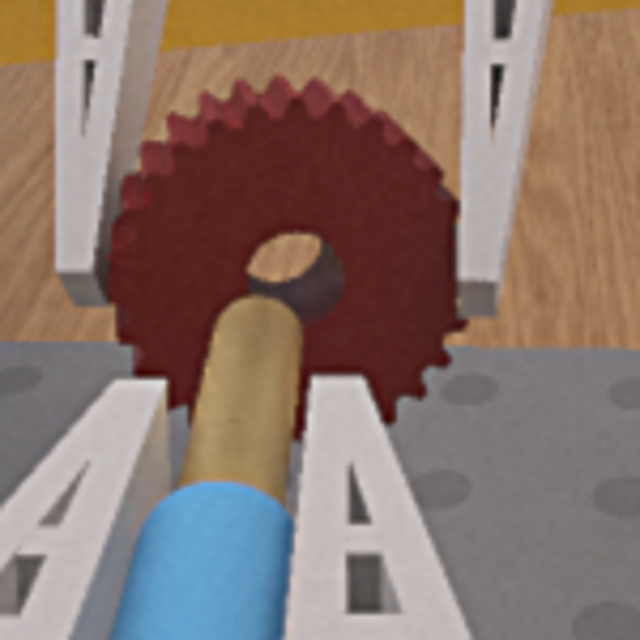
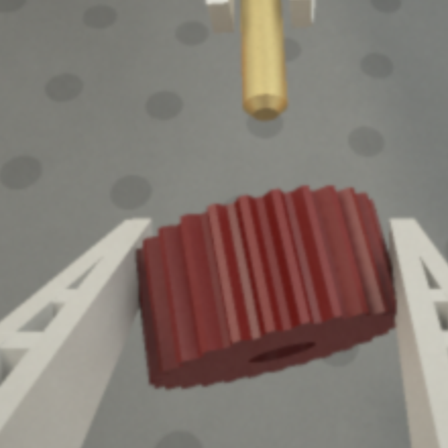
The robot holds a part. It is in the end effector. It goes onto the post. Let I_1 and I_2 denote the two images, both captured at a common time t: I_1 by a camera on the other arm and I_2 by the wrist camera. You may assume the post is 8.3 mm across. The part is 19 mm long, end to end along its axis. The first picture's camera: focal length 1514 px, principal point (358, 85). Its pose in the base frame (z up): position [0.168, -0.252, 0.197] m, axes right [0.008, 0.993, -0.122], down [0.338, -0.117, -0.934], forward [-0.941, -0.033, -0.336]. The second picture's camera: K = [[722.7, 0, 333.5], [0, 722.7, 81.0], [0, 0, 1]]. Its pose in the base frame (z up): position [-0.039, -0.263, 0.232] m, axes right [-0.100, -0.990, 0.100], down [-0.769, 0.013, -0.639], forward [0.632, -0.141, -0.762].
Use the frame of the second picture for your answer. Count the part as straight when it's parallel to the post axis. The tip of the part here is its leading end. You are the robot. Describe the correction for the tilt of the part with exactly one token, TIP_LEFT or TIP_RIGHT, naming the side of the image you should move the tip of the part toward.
TIP_RIGHT

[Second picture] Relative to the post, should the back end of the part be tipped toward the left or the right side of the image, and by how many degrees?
Toward the left side, 10 degrees

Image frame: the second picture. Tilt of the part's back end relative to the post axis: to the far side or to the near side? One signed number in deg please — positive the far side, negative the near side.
4

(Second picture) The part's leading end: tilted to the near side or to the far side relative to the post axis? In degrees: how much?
4 deg to the near side

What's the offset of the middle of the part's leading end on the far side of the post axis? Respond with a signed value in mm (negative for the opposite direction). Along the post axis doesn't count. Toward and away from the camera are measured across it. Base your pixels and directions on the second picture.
3.4

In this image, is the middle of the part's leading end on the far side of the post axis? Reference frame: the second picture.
yes
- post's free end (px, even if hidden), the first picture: (259, 330)
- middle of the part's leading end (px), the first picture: (295, 281)
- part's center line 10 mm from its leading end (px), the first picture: (285, 257)
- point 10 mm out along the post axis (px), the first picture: (266, 292)
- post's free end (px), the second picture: (265, 114)
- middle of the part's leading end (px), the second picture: (257, 235)
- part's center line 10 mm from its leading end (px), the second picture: (270, 294)
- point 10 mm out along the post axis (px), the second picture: (267, 164)
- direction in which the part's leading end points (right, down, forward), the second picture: [-0.25, -0.85, 0.46]
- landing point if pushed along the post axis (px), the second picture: (254, 124)
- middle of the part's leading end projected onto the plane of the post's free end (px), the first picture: (285, 362)
